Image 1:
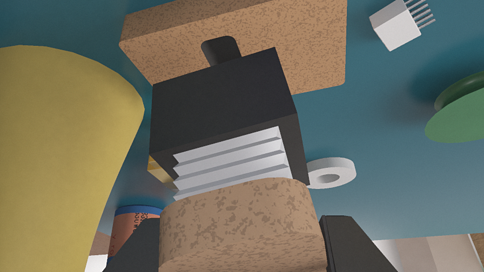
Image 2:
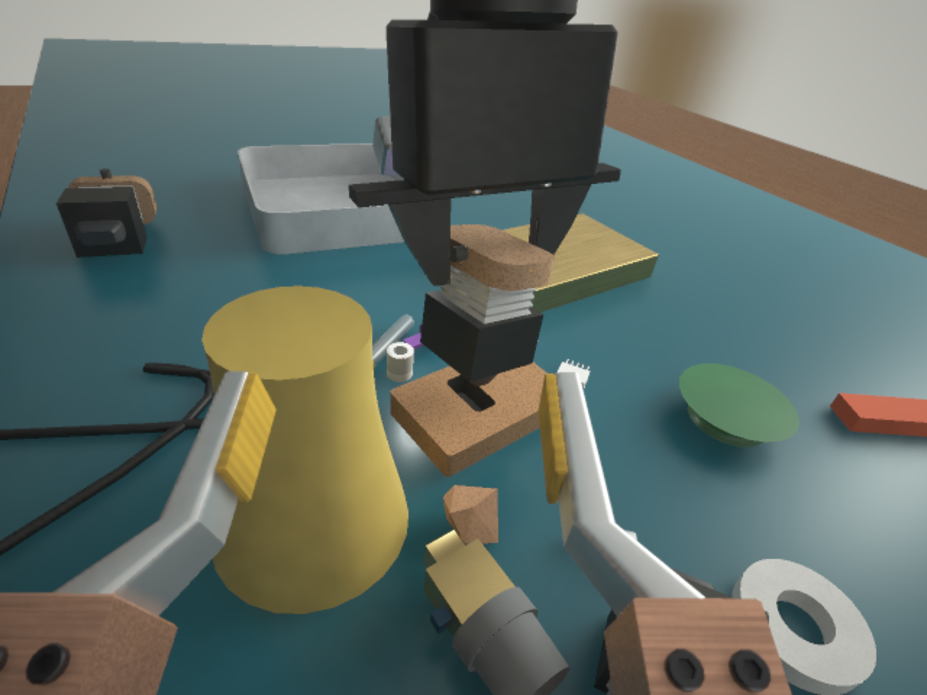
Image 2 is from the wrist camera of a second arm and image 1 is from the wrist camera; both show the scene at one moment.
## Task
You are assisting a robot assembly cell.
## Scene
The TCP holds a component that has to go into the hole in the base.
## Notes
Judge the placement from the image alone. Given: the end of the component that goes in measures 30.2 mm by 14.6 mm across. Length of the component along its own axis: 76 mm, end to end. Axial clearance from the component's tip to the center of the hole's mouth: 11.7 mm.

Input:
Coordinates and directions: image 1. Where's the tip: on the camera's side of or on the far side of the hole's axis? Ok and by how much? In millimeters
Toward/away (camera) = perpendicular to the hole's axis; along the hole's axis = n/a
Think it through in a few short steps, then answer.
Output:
Image 1: tip at [227, 82], hole at [226, 63]
Image 2: tip at [471, 375], hole at [470, 392]
Let g be the gap along the axis, d the offset away from image 1's camera, and s the offset to the right in image 1
s ≈ -0.2 mm
In image 1 it looks 7.7 mm out along the axis: 0.72 g + 0.69 d = 7.7
In image 2 it looks 9.3 mm out along the axis: 0.75 g - 0.59 d + 0.3 s = 9.3
Solving: g = 11.7 mm, d = -1.0 mm
Answer: 1.0 mm to the camera's side

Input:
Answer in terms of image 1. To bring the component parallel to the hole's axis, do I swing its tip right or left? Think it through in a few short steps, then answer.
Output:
Tip at [227, 82]
50 mm back along its center line: [244, 189]
If it were straight, that would be at [230, 198]
The difference has a component of 14.0 px right
At about 3.07 px/mm, that's 14.0 / 3.07 = 4.6 mm
Its rear end leans asin(4.6 / 50) = 5° that way, so its tip points left
Answer: right

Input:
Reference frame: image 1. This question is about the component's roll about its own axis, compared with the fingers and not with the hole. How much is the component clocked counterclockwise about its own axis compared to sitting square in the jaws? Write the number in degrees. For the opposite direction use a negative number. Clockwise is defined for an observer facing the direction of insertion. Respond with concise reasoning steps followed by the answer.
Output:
Across its tip, its midline runs from [215, 86] to [238, 79]
Square in the fingers, that would run from [214, 84] to [239, 81]
So it's rolled about 14° counterclockwise
Answer: 14

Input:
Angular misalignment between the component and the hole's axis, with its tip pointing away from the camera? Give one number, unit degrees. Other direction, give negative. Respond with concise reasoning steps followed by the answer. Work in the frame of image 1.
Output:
Tip at [227, 82]
50 mm back along its center line: [244, 189]
If it were straight, that would be at [230, 198]
The difference has a component of 6.6 px towards the camera
At about 1.04 px/mm, that's 6.6 / 1.04 = 6.3 mm
Its rear end leans asin(6.3 / 50) = 7° that way, so its tip points away from the camera
Answer: 7

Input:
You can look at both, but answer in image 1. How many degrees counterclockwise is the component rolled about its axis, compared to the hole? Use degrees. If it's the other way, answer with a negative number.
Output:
-1
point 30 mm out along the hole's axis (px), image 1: [228, 120]
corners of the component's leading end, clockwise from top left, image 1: [206, 67], [231, 59], [245, 96], [223, 102]
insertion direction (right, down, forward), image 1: [-0.05, -0.86, 0.50]
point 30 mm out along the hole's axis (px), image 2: [476, 350]
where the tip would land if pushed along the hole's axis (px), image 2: [469, 391]
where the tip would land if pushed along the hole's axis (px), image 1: [226, 62]

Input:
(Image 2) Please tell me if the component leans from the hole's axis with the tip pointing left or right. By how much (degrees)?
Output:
1° left

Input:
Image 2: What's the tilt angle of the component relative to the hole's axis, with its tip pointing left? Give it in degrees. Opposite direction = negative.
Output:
1
